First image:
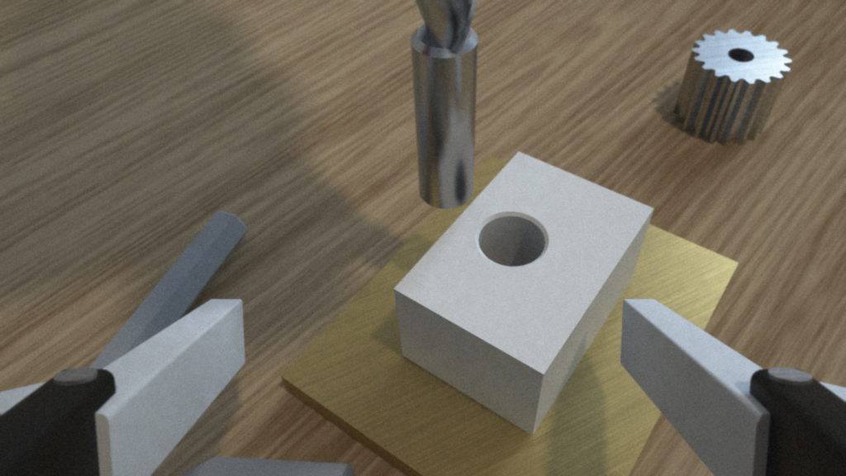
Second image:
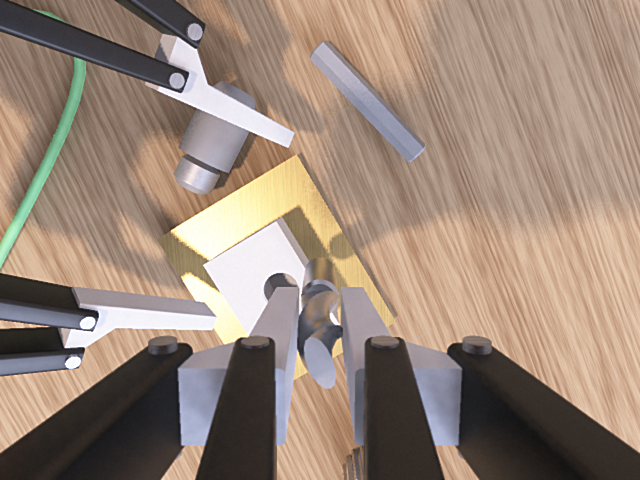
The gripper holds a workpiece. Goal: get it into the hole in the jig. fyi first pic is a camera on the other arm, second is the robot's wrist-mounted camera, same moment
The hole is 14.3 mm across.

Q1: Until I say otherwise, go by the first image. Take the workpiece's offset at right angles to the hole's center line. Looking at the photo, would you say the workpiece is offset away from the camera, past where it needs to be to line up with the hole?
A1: Yes
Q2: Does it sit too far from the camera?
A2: Yes.
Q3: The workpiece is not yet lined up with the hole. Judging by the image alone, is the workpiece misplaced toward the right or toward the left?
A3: Toward the left
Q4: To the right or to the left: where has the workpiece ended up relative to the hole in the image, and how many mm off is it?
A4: To the left, 14.6 mm
